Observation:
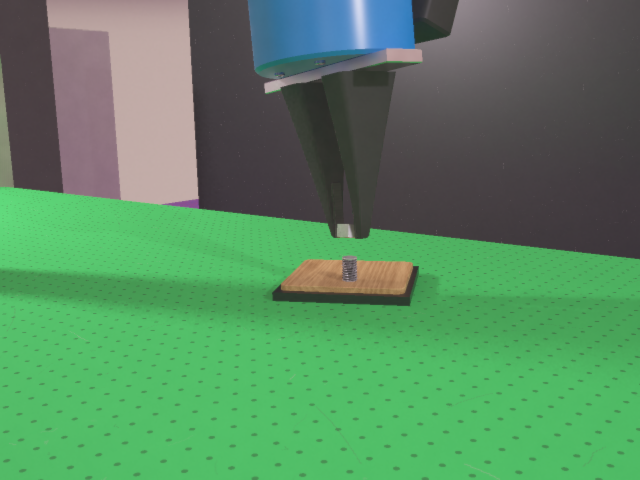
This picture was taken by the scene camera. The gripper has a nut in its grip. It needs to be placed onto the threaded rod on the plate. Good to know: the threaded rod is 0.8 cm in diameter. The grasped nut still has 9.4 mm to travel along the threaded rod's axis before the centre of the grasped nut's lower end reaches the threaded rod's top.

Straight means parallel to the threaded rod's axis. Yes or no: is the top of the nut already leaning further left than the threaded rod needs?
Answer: no
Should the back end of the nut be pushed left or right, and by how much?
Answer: Left, 3.6°
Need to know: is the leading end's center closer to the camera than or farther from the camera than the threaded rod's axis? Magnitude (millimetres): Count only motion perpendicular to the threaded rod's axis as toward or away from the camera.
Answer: Unclear from this view: probably between 2.0 mm closer and 9.0 mm farther. I'd look again from closer, or from another side.
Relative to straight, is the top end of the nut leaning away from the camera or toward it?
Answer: It leans 11.0 degrees away from the camera.
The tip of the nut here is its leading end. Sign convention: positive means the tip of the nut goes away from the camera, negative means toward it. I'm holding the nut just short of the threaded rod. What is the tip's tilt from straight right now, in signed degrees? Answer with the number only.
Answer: -11.0
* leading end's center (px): [350, 237]
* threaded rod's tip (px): [349, 257]
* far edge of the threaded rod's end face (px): [349, 255]
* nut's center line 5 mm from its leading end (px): [350, 228]
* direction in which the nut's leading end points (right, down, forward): [-0.05, 1.00, 0.00]
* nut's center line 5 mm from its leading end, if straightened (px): [350, 228]
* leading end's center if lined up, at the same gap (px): [349, 239]
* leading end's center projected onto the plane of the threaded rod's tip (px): [350, 255]
